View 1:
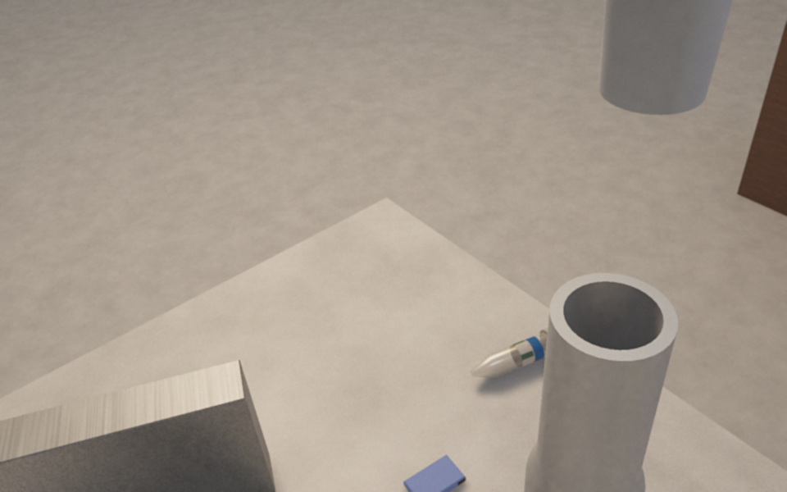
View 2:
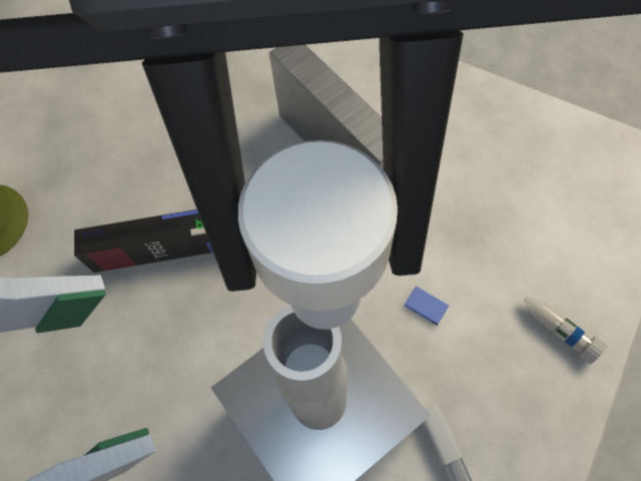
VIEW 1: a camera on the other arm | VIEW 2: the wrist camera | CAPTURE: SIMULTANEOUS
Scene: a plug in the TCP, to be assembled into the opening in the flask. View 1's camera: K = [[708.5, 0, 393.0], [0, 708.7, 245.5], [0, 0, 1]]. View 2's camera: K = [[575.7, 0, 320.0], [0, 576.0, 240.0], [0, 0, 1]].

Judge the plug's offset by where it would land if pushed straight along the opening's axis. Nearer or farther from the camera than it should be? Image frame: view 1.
farther

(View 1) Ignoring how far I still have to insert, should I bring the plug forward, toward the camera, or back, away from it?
I should bring it forward.

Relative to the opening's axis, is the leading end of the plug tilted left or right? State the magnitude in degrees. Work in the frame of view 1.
0°

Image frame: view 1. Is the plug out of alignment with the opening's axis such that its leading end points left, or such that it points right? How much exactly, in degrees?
0°

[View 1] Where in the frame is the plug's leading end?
(651, 89)

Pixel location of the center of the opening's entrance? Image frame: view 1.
(612, 314)

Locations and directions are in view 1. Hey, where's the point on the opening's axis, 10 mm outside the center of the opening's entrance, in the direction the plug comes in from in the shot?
(619, 275)

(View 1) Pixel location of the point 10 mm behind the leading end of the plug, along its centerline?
(661, 29)

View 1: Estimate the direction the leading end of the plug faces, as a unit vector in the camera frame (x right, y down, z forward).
[0.07, 0.77, 0.63]

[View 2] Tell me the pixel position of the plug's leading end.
(325, 294)

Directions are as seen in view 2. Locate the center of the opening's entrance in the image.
(302, 340)

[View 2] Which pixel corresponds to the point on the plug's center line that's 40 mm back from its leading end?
(318, 220)

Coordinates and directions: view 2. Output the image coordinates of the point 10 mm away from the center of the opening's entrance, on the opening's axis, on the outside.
(300, 332)

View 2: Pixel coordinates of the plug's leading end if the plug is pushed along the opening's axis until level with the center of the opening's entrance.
(329, 338)

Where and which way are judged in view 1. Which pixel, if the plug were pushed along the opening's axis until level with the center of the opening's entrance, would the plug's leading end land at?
(617, 286)
